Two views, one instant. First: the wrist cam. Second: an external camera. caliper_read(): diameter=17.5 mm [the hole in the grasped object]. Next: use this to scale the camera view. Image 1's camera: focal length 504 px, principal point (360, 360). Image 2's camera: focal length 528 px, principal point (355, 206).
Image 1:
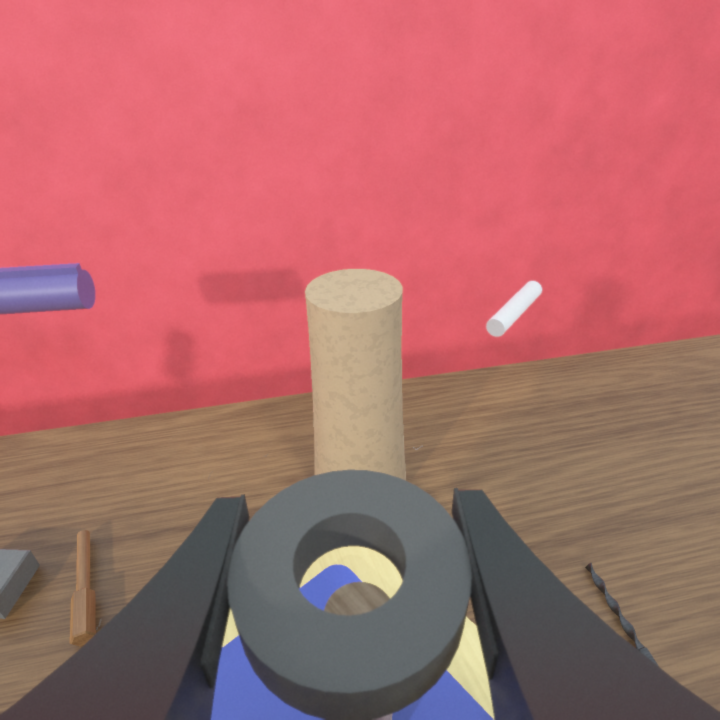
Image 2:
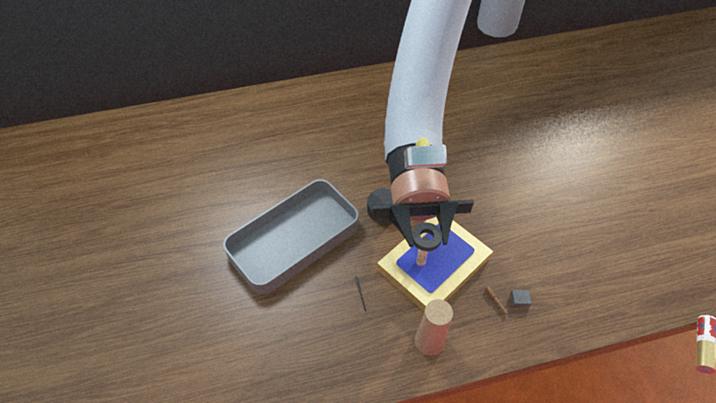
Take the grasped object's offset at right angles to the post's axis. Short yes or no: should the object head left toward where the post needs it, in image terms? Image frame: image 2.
Yes
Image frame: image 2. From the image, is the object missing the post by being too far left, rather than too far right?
No
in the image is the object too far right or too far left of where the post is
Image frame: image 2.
too far right
